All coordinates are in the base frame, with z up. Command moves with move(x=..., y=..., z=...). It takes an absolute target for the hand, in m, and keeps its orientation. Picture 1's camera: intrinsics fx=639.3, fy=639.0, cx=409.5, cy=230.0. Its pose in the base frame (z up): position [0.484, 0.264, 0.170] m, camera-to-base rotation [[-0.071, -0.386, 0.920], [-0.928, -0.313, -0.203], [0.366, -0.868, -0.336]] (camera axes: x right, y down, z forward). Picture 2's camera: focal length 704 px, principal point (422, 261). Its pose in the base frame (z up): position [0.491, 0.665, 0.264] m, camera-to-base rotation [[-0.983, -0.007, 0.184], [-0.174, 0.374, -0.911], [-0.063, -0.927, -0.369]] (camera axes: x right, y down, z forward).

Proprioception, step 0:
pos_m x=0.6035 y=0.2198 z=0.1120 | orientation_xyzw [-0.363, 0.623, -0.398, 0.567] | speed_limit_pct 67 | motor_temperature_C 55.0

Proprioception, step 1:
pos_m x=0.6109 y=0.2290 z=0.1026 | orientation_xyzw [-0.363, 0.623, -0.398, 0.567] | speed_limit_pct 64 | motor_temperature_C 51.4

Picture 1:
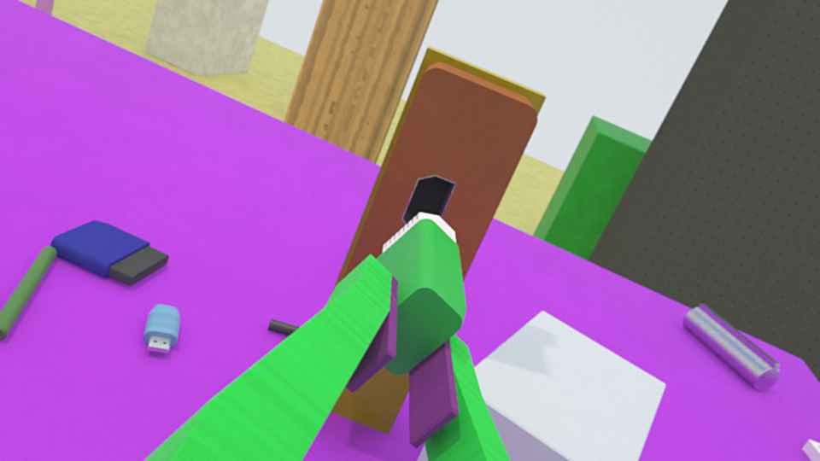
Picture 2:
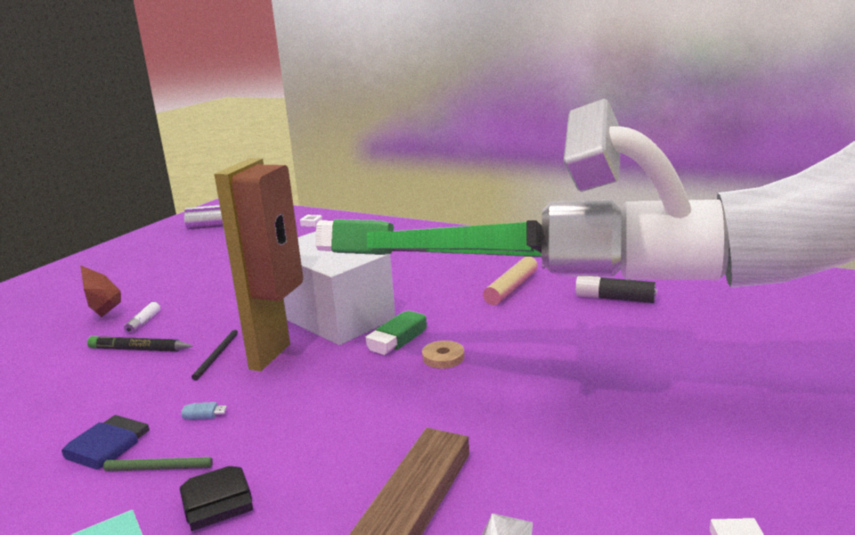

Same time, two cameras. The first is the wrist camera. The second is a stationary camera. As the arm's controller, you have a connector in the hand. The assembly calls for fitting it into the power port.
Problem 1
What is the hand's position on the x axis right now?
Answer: 0.6109

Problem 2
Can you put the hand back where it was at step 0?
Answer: move(x=0.6035, y=0.2198, z=0.1120)
